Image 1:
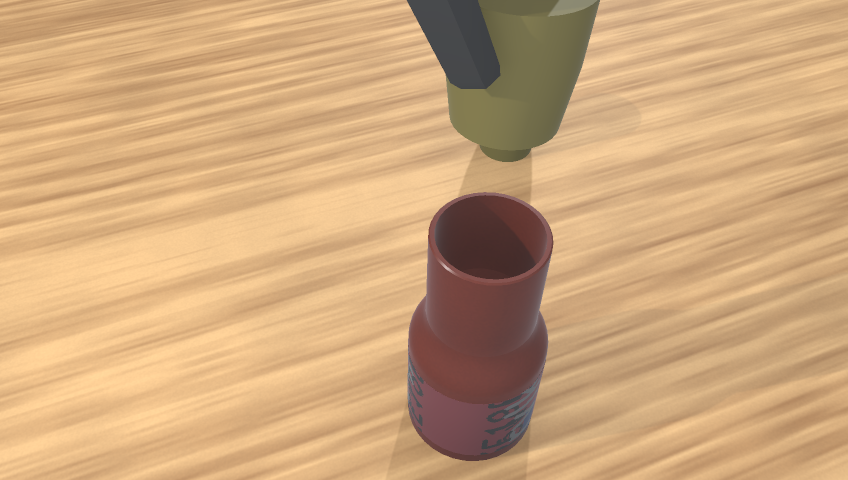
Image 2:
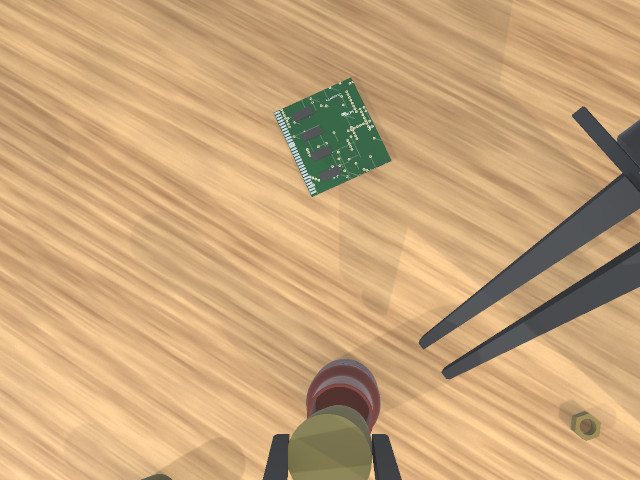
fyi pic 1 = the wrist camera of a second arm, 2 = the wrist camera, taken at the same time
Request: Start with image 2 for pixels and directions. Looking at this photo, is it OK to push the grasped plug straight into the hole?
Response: Not yet. Swing the grasped plug's back end 5.2 degrees to the right and 2.2 degrees toward the top of the picture, pivoting on its leading end. Shift the grasped plug 1 mm to the left. Then push it straight in.

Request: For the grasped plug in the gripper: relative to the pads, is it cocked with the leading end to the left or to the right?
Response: right
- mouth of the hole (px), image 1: [490, 235]
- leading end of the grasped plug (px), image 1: [504, 117]
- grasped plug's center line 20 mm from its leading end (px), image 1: [517, 23]
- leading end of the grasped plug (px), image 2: [340, 435]
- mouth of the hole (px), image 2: [340, 417]
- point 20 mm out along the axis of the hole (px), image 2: [338, 427]
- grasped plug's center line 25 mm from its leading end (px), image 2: [330, 455]
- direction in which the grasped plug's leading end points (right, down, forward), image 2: [0.16, 0.10, 0.98]
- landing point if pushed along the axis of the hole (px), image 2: [343, 416]
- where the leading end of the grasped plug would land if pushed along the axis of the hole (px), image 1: [489, 239]
